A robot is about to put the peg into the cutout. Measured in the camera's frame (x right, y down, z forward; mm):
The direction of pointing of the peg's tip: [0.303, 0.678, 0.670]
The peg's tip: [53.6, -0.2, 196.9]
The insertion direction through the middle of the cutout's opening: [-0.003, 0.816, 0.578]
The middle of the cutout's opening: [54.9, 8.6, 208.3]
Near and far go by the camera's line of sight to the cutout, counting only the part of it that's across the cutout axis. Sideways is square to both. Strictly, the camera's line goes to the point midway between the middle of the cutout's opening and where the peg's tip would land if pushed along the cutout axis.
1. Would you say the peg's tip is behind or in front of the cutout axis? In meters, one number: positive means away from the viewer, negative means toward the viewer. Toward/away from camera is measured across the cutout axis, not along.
-0.0044
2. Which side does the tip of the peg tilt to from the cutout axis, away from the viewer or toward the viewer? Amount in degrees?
15° away
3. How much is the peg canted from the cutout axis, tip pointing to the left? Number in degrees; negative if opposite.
-14
